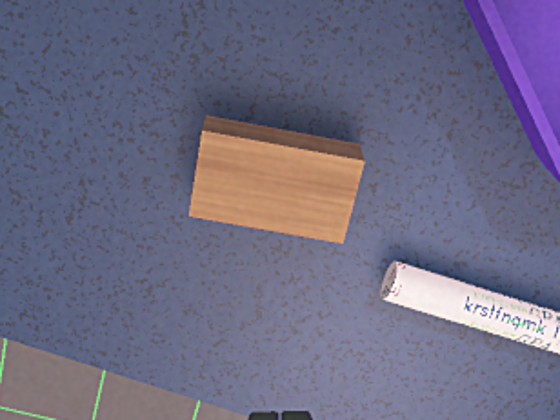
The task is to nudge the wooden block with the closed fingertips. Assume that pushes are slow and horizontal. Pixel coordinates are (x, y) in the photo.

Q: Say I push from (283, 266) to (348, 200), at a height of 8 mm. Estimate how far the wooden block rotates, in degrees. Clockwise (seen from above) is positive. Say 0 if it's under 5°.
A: -32
